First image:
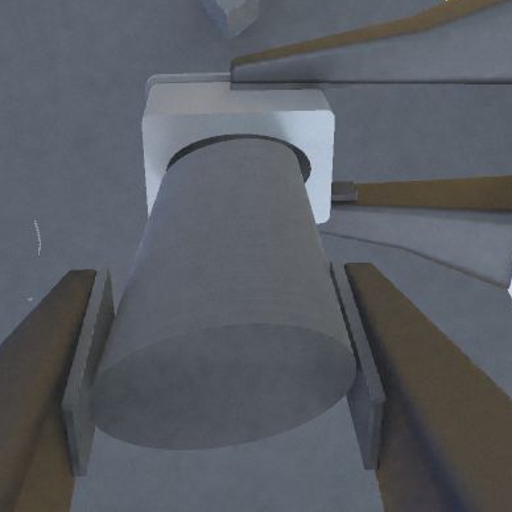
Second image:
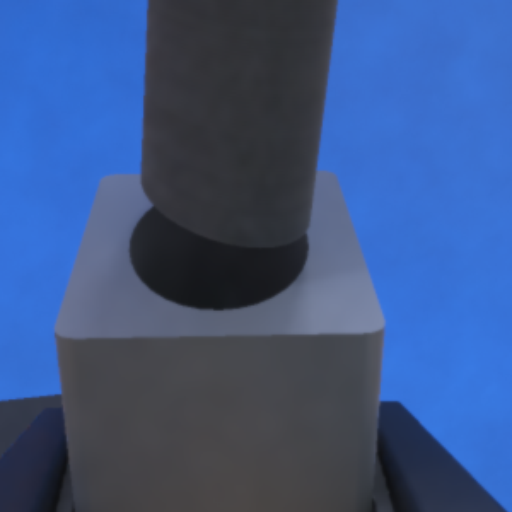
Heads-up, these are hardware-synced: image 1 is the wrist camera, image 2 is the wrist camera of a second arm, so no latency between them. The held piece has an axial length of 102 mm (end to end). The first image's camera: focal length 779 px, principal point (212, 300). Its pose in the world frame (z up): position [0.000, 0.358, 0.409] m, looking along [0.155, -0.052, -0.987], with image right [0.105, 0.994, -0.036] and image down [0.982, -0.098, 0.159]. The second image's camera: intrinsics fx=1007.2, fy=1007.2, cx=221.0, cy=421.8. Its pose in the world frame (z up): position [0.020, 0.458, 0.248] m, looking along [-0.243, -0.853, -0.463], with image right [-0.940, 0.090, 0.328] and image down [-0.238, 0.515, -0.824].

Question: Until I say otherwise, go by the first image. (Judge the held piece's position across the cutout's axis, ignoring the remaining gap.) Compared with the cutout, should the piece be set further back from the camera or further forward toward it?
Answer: Further back
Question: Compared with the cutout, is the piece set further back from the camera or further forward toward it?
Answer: Further forward
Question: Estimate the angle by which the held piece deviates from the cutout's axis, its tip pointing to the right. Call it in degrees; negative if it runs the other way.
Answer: 1
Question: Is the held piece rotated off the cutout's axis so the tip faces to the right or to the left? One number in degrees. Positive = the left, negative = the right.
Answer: -1
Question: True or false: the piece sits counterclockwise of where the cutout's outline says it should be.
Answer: True.
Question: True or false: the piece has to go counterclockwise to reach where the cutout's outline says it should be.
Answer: False.
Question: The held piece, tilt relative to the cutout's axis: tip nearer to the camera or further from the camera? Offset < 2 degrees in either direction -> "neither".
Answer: Further
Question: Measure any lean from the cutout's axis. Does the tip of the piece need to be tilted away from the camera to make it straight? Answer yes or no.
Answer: no
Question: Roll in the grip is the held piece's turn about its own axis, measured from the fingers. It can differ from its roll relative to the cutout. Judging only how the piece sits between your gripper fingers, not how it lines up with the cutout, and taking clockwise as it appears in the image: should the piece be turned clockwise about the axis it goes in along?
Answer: Yes
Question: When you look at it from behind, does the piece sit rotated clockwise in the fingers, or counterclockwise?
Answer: counterclockwise
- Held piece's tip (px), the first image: (229, 175)
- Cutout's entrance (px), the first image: (238, 171)
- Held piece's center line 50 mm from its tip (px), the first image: (225, 245)
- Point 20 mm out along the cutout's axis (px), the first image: (241, 201)
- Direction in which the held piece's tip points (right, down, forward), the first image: [0.03, -0.40, 0.91]
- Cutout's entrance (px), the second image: (218, 238)
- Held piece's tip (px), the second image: (222, 192)
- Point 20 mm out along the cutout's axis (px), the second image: (214, 40)
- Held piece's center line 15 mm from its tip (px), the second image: (234, 43)
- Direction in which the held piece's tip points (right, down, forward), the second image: [-0.08, 0.87, 0.49]
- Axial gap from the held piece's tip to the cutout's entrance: 4 mm
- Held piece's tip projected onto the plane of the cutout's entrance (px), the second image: (223, 230)
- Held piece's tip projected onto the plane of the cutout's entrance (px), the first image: (228, 169)
